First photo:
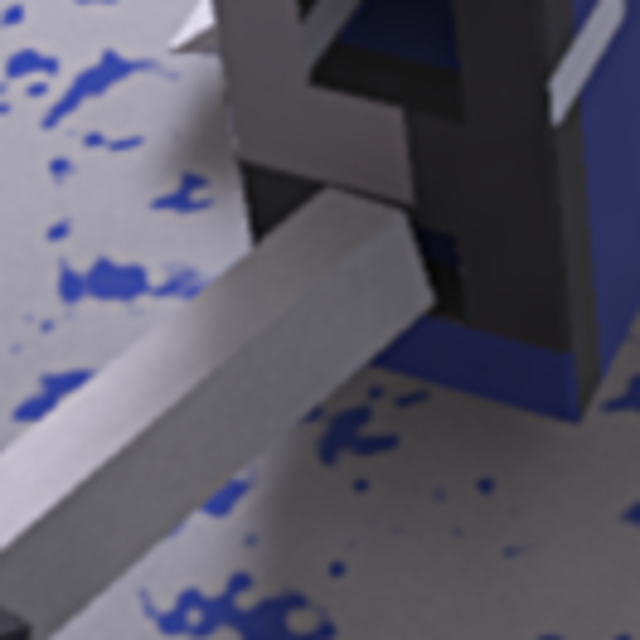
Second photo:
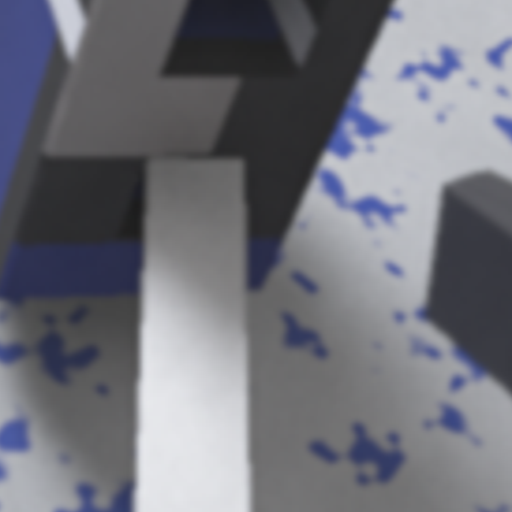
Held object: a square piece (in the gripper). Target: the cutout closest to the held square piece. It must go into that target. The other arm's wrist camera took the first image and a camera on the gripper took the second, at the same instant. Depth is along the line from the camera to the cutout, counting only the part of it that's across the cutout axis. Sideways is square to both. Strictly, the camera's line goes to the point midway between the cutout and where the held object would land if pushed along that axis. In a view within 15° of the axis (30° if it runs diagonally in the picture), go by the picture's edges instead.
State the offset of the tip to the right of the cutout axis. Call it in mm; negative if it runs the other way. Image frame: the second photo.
2

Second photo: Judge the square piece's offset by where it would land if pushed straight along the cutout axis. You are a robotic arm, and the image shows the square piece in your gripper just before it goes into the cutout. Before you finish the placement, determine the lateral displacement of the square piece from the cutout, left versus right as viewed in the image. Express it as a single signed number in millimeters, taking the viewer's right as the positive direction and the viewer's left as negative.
+2 mm

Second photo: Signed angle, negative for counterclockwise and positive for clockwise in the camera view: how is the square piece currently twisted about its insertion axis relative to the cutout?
-16°

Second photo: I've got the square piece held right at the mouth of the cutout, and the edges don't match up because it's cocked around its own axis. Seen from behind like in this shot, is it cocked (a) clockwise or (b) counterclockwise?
b

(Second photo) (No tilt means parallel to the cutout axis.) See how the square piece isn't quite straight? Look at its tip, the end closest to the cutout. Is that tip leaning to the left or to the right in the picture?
Right

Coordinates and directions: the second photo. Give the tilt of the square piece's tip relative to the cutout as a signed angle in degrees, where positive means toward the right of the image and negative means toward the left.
+15°

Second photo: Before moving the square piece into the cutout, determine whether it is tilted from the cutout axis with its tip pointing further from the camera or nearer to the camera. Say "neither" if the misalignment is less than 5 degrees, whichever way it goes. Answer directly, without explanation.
further

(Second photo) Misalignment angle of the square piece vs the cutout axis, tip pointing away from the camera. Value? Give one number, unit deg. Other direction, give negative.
9

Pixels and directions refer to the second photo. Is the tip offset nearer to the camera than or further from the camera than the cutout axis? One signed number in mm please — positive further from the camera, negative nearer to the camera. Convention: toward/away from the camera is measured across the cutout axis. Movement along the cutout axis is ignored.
-5
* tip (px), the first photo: (380, 244)
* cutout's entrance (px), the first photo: (407, 265)
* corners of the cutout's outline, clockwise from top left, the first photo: (347, 207), (456, 236), (466, 323), (359, 293)
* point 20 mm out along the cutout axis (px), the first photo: (290, 449)
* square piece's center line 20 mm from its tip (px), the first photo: (196, 400)
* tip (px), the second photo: (195, 192)
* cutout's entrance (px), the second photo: (175, 205)
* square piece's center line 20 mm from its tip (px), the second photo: (193, 351)
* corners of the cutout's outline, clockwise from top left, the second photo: (142, 171), (236, 170), (208, 237), (116, 240)
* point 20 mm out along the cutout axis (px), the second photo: (235, 366)
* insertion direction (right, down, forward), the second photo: [-0.26, -0.71, 0.65]
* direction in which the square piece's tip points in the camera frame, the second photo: [0.03, -0.68, 0.73]
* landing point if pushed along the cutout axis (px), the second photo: (187, 169)
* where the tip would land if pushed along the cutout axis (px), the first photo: (397, 218)

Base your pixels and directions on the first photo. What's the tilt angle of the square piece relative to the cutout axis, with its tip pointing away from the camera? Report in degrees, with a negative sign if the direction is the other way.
-8
